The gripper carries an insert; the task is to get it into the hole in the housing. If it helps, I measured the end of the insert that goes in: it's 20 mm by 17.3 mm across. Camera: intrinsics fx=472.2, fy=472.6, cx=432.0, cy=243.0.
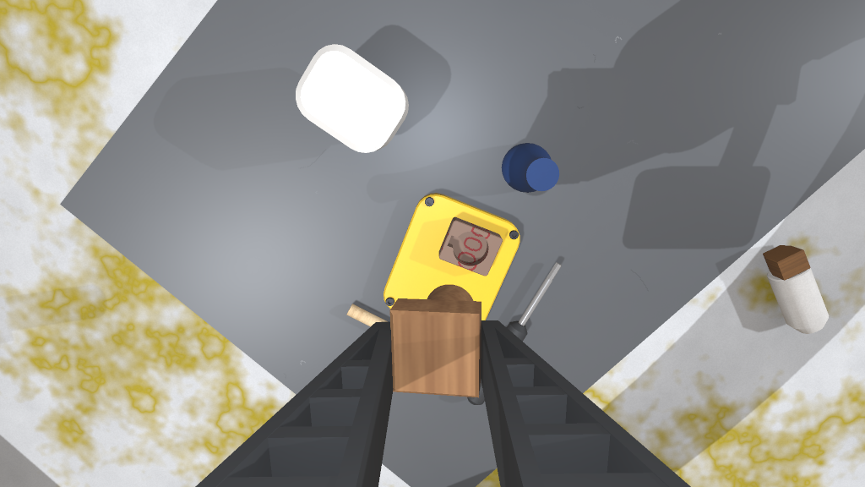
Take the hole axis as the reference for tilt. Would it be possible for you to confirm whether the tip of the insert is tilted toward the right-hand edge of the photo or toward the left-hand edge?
It is tilted toward the right-hand edge.
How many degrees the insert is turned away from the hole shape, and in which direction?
22° counterclockwise
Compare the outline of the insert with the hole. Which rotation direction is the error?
Counterclockwise
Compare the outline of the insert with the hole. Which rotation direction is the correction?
Clockwise
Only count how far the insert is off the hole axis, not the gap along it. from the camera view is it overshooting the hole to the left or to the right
to the left
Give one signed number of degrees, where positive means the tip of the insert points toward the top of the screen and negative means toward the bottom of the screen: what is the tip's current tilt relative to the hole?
-2
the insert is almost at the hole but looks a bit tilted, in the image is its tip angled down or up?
its tip is angled down.
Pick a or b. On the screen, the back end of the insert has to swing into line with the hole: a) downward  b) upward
a
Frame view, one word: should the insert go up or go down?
down
